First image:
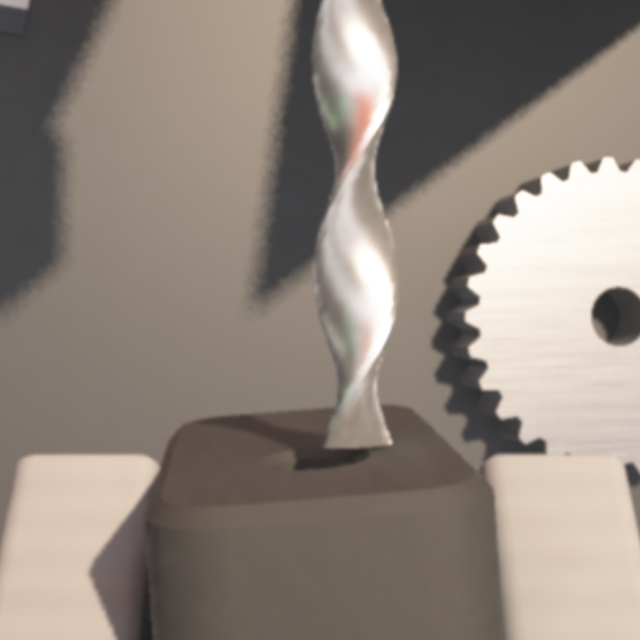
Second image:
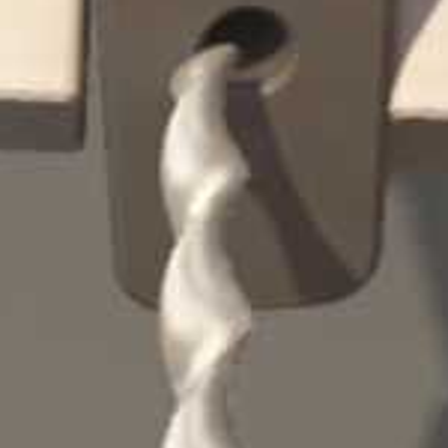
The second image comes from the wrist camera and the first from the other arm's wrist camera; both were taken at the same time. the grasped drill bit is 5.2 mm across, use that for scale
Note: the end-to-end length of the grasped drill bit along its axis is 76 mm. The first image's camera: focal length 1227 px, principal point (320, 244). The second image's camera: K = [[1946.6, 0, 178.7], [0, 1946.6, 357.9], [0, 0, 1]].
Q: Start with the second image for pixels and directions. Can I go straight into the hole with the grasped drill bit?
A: No. Tilt the grasped drill bit's back end 4 degrees right and 4 degrees toward the camera, pivoting on its leading end. Move the grasped drill bit 3 mm right. Then push it straight in.
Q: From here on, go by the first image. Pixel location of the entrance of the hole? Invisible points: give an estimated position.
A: (313, 458)
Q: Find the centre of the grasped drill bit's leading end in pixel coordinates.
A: (357, 445)
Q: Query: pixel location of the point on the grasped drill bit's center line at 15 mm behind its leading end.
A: (355, 195)
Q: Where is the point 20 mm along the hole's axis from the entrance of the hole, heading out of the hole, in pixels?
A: (290, 118)
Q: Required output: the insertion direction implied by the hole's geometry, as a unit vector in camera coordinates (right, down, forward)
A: [0.07, 1.00, 0.01]
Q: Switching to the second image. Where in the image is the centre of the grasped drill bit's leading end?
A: (204, 69)
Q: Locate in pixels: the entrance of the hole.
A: (247, 52)
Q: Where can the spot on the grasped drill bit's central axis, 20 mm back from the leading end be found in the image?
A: (207, 277)
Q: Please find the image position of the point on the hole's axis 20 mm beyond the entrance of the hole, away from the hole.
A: (280, 233)
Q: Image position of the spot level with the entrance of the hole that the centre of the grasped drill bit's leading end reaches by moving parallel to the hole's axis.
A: (204, 66)
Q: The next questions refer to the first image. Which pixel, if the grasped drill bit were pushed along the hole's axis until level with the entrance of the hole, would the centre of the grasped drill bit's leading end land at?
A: (357, 452)
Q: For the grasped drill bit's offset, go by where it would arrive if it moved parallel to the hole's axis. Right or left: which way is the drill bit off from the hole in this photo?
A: It's off to the right.
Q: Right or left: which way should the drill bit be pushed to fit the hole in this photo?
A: It should be pushed to the left.
